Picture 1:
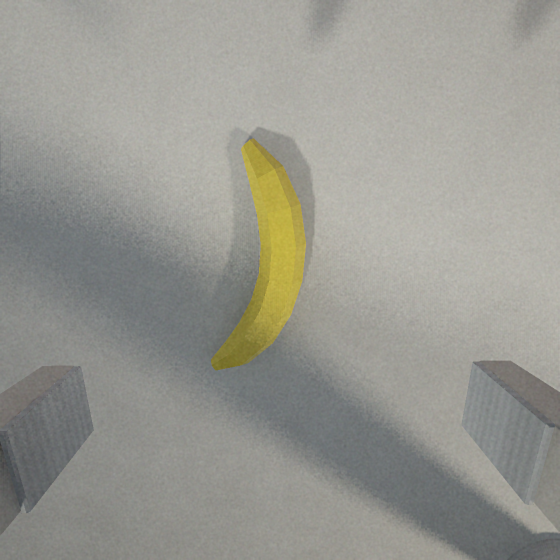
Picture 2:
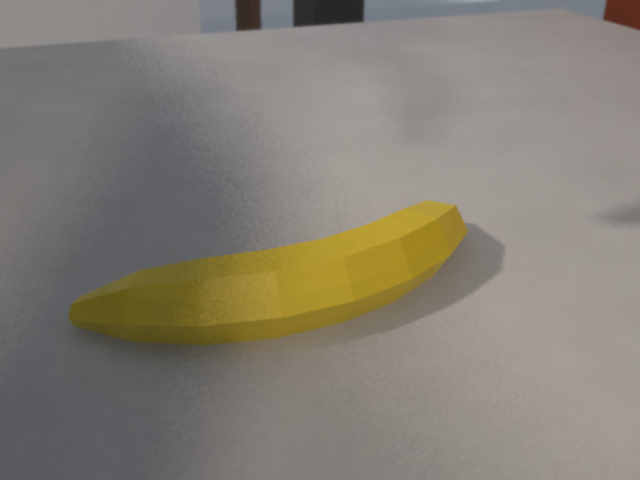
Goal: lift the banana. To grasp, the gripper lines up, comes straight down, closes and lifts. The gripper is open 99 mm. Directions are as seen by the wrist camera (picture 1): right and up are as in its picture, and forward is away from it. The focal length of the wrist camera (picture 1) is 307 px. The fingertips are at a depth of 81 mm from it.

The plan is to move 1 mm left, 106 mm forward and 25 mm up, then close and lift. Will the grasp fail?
Yes.
